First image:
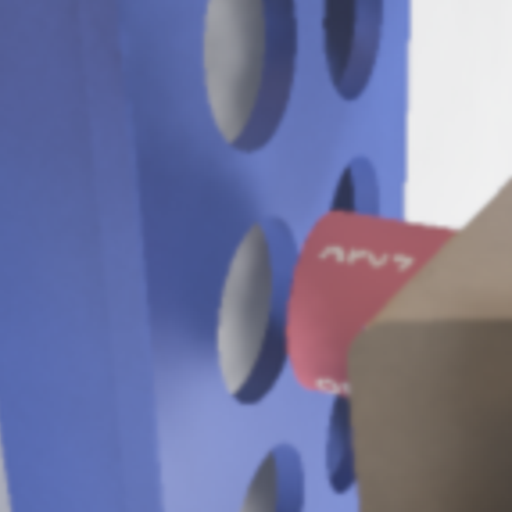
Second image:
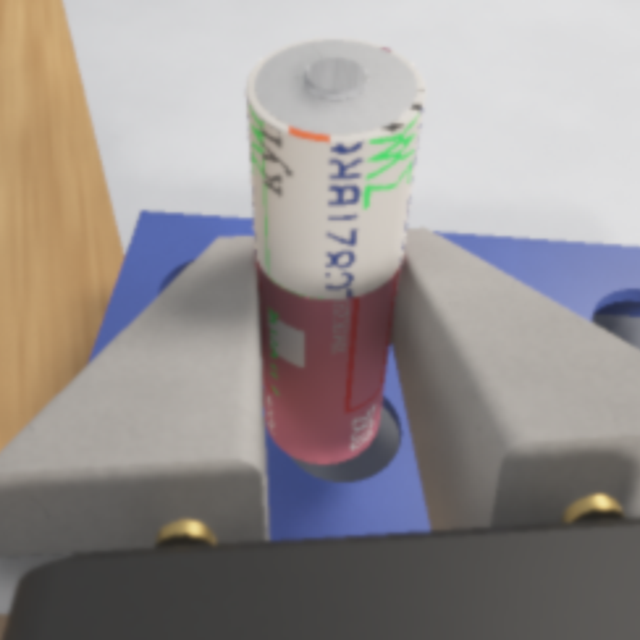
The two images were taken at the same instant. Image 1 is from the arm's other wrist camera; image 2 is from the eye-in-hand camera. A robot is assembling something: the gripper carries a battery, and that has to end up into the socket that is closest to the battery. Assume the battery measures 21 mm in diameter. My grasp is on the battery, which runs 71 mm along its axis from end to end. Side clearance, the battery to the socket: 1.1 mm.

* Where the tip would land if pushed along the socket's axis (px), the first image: (252, 289)
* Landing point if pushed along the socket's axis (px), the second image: (321, 438)
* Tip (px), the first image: (321, 300)
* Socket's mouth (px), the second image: (341, 428)
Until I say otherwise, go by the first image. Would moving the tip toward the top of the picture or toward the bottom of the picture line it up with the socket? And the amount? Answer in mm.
Down, 2.3 mm
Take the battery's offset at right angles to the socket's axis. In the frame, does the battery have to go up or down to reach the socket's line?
It has to go down in the frame.
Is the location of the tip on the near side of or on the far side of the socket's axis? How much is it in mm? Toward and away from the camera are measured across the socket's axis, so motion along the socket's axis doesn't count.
Near side, 4.0 mm
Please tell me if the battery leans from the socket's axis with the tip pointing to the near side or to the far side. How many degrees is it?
0°
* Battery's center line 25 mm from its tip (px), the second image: (325, 328)
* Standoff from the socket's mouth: 8.6 mm
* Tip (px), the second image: (322, 414)
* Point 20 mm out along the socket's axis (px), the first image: (421, 335)
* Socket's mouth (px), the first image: (263, 311)
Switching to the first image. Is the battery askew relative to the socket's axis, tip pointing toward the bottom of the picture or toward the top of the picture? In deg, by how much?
0°
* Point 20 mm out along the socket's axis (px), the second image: (346, 367)
